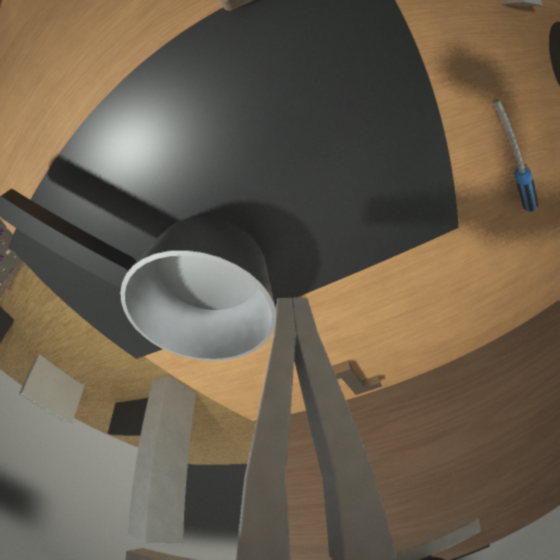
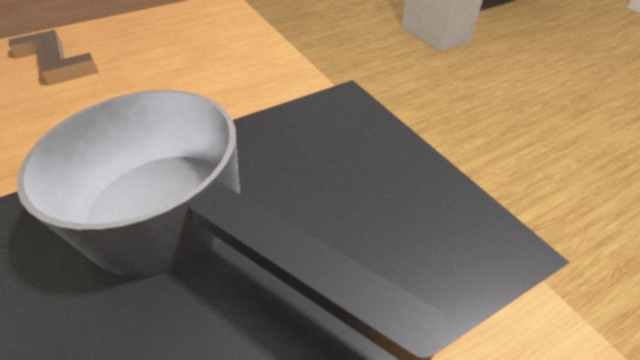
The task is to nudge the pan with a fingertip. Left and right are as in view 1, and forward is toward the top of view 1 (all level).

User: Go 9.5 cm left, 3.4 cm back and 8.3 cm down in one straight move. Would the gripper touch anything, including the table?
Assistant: No.
